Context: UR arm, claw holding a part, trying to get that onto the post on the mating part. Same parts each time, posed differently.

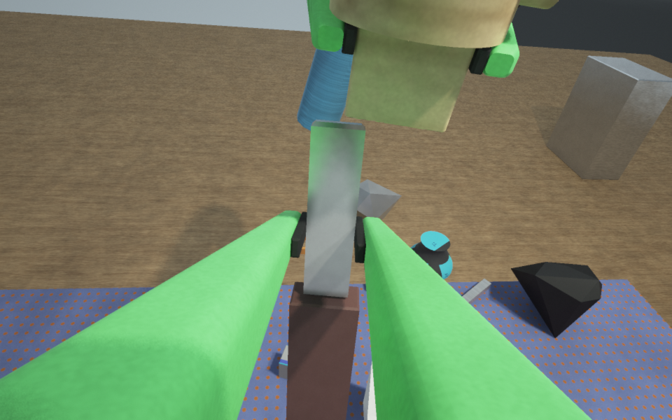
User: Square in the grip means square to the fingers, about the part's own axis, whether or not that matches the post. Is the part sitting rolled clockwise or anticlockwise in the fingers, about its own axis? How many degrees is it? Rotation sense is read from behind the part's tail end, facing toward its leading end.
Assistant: Clockwise, 1°
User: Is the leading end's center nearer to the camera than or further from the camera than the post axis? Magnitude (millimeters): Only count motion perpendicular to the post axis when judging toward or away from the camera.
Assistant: Nearer, 8.5 mm
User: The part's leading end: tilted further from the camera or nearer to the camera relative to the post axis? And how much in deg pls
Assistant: Further, 18°
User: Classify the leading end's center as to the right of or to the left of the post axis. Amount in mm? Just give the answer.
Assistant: Right, 12.4 mm
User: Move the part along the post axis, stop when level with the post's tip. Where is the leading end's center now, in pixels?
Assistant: [390, 135]
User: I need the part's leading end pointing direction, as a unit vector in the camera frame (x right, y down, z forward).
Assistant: [-0.13, 0.73, 0.67]

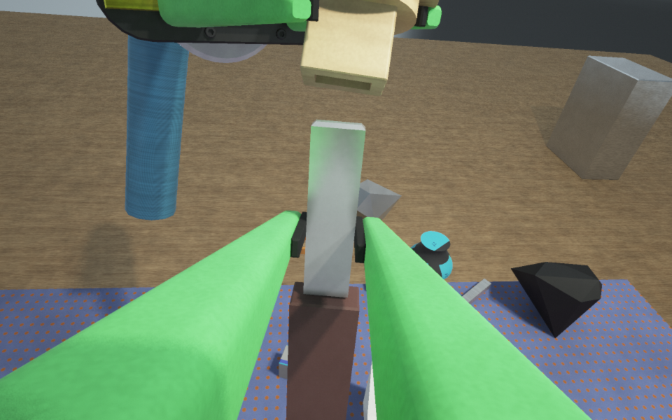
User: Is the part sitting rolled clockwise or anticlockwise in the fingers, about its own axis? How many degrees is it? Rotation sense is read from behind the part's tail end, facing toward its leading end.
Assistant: Clockwise, 26°
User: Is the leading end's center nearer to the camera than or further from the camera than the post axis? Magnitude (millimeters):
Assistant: Further, 7.4 mm
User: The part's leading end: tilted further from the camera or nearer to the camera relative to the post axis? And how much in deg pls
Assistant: Nearer, 27°
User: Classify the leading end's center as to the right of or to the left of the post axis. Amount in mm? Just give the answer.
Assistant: Right, 0.2 mm
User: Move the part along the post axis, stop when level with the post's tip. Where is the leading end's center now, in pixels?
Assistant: [340, 116]
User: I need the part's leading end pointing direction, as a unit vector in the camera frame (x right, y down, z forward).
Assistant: [-0.14, 0.99, -0.05]

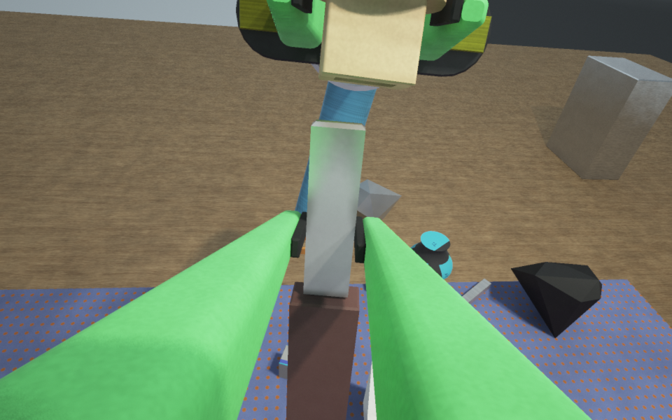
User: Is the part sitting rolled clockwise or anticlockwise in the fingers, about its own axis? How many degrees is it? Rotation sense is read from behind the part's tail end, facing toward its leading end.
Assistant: Anticlockwise, 7°
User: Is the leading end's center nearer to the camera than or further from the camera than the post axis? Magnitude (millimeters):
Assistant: 0.0 mm
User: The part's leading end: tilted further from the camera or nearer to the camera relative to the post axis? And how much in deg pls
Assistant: Nearer, 13°
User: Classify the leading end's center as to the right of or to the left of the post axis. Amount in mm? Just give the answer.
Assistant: Right, 5.3 mm
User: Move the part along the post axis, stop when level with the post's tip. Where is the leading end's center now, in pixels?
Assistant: [360, 124]
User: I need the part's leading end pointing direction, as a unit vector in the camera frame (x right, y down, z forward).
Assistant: [-0.11, 0.97, 0.19]

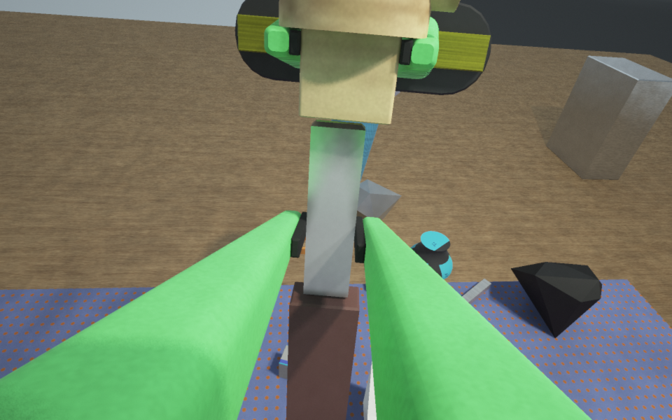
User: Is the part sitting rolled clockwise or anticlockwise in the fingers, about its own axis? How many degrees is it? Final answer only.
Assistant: 0°
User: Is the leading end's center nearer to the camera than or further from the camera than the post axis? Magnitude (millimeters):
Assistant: Nearer, 0.6 mm
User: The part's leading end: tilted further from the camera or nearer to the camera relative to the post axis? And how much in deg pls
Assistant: 0°
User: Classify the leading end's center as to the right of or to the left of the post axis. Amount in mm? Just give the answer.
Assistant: Right, 1.5 mm
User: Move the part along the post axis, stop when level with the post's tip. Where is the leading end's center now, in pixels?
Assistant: [345, 123]
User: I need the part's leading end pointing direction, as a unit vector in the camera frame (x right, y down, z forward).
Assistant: [-0.08, 0.91, 0.41]

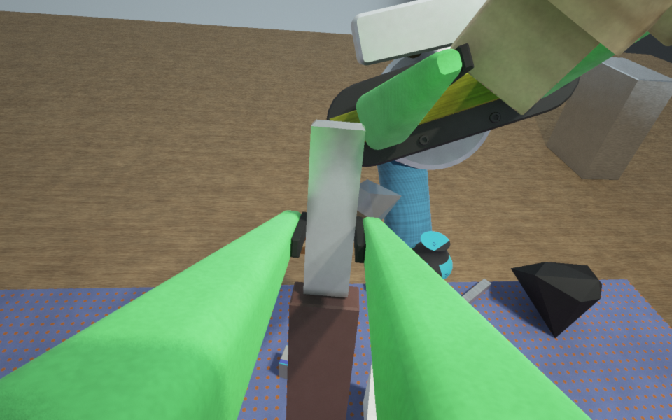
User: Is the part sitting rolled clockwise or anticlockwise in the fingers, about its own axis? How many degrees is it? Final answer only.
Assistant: Clockwise, 34°
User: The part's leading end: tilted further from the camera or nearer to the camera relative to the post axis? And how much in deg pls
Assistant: Further, 16°
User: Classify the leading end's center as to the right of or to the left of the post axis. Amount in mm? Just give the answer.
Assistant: Right, 32.4 mm
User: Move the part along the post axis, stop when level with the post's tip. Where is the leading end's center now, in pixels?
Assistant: [472, 135]
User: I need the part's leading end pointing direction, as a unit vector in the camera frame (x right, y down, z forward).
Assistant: [-0.49, 0.60, 0.63]

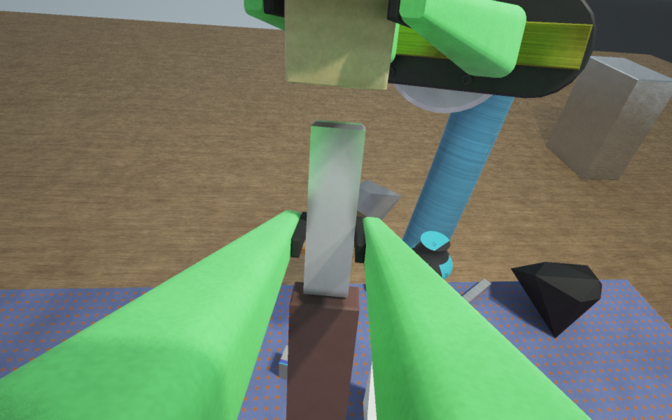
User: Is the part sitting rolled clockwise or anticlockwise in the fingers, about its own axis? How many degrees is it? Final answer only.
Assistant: Anticlockwise, 21°
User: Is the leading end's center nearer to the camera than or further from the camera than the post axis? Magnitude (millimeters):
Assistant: Nearer, 5.4 mm
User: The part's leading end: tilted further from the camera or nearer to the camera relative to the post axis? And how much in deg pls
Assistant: Further, 9°
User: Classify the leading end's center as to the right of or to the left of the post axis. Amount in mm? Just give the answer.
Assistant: Left, 1.2 mm
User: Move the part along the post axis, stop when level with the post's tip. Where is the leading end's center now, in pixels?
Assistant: [333, 126]
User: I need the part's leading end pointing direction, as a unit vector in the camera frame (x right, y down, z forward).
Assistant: [-0.07, 0.83, 0.55]

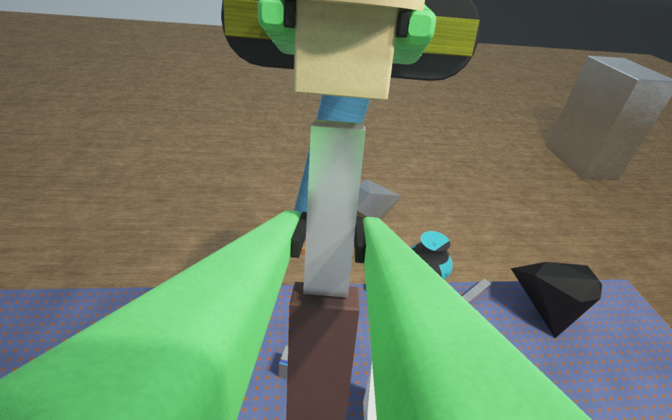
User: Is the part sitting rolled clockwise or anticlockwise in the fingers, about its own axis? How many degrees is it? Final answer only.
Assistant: 0°
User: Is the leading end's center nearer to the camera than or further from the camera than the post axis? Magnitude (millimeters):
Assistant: 0.0 mm
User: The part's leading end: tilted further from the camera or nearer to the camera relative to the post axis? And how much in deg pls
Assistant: 0°
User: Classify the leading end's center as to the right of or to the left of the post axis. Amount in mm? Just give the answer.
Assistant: 0.0 mm
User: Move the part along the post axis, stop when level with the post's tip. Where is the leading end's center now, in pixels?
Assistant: [338, 122]
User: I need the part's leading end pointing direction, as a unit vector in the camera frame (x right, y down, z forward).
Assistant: [-0.08, 0.91, 0.41]

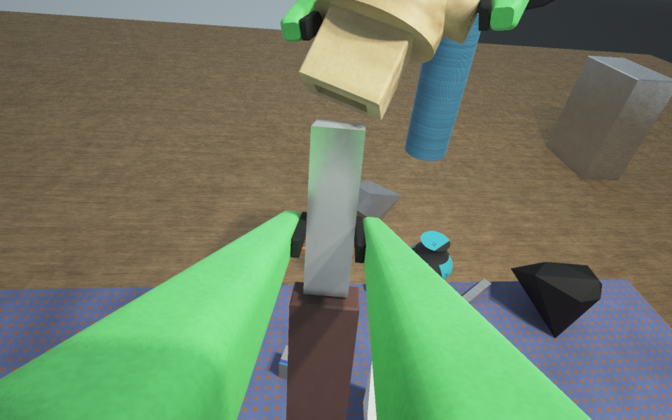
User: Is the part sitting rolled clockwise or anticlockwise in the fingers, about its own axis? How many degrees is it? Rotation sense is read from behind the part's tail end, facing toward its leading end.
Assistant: Anticlockwise, 8°
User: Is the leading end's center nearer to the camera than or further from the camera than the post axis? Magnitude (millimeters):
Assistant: Further, 3.2 mm
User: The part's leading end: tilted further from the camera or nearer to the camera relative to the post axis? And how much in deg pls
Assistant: Nearer, 25°
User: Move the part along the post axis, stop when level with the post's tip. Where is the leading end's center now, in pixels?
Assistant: [339, 119]
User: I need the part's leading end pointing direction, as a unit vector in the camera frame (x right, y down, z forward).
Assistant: [-0.43, 0.90, -0.02]
